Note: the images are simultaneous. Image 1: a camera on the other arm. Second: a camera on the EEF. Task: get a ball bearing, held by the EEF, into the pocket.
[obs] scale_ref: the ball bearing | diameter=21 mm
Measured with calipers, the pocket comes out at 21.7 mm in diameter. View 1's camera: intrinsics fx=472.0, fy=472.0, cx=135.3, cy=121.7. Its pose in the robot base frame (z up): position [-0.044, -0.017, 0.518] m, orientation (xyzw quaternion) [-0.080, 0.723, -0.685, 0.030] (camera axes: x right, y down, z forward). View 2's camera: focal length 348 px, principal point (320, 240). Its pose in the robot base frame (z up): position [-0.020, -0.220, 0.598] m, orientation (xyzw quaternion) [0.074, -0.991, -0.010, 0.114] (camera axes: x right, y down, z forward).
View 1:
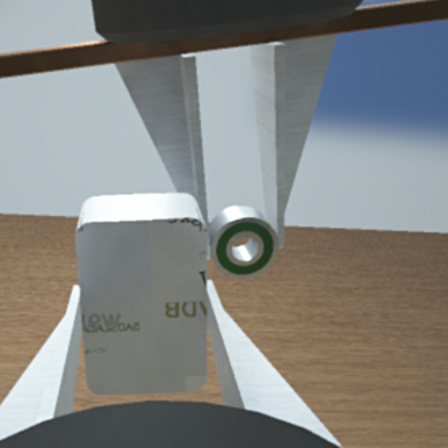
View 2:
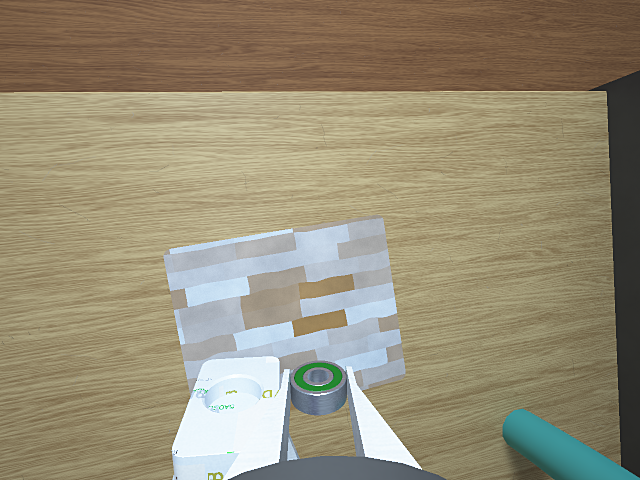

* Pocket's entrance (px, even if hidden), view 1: (139, 284)
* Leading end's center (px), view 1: (245, 248)
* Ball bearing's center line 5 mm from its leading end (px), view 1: (240, 240)
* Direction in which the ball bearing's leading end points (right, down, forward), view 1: [0.06, 0.24, -0.97]
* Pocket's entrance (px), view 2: (233, 392)
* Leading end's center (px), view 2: (319, 395)
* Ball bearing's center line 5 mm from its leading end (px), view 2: (318, 383)
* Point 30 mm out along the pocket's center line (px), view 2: (229, 321)
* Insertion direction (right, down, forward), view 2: [-0.01, 0.97, 0.22]
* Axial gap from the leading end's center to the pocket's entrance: 2.8 mm
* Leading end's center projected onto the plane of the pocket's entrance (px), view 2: (318, 401)
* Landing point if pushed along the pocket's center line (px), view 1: (247, 253)

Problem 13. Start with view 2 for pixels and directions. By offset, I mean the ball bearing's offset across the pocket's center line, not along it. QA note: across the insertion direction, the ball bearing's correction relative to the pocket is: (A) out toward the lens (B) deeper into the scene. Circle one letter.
B

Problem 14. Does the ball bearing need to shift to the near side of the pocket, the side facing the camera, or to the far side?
far

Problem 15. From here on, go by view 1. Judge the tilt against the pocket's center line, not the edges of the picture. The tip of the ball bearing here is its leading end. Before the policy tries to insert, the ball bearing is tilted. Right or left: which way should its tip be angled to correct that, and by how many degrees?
Left, 2.6 degrees
